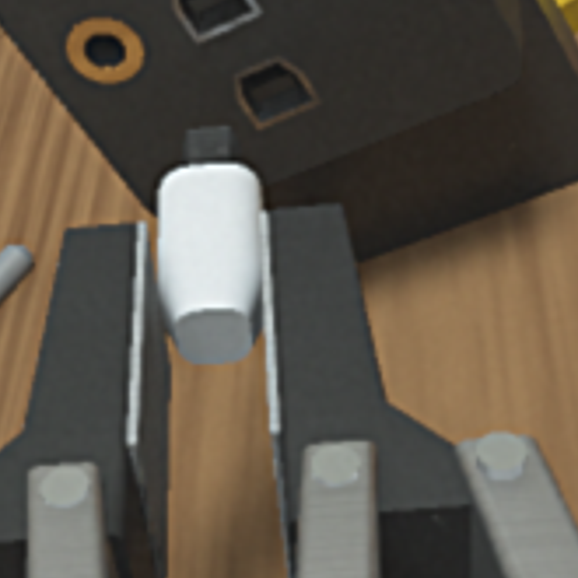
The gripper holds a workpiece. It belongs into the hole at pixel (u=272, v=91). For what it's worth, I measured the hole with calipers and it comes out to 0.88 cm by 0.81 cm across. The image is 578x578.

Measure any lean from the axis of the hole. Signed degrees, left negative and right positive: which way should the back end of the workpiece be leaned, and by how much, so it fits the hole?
-5.9°

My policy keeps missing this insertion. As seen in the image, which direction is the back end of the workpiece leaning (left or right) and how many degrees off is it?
Right, 5.9 degrees

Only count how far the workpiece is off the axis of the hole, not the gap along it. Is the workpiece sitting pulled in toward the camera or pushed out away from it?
Pushed out away from the camera, 3.2 mm.

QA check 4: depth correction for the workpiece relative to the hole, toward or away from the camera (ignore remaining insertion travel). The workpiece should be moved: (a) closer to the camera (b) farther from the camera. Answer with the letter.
a

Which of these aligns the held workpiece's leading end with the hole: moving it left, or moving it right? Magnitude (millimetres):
right, 7.3 mm

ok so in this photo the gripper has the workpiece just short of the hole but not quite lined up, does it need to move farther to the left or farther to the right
farther to the right

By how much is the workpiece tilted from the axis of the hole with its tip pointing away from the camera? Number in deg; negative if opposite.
2.6

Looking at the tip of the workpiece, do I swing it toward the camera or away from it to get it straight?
Toward

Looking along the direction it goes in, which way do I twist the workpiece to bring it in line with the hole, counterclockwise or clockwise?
Twist it 25.3° counterclockwise.
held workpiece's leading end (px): (211, 148)
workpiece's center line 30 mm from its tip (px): (213, 296)
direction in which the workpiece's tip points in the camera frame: [-0.02, -0.62, 0.78]
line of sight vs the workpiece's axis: 36.0 degrees

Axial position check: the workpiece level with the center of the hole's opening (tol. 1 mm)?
no
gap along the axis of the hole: 10.7 mm
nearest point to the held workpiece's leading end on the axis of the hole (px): (267, 137)
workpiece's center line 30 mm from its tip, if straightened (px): (186, 302)
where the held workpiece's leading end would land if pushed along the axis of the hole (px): (219, 102)
